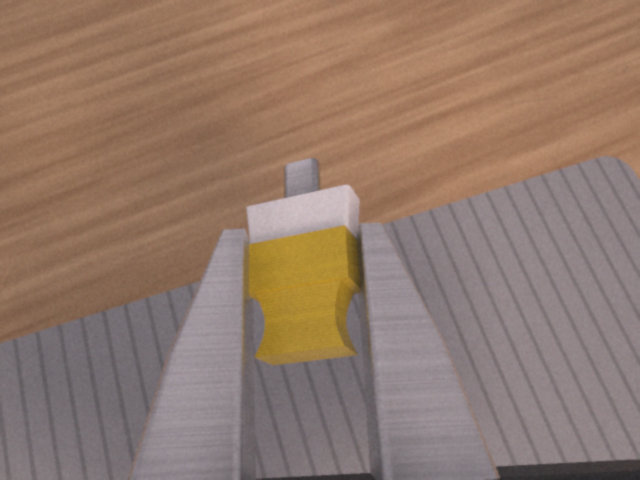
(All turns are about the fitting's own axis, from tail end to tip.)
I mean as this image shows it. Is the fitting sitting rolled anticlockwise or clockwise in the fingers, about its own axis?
Anticlockwise
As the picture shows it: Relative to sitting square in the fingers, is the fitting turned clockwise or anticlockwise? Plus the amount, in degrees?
Anticlockwise, 21°
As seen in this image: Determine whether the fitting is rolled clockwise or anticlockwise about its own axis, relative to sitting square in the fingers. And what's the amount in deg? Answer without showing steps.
Anticlockwise, 21°
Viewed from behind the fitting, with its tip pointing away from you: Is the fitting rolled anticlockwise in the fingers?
Yes
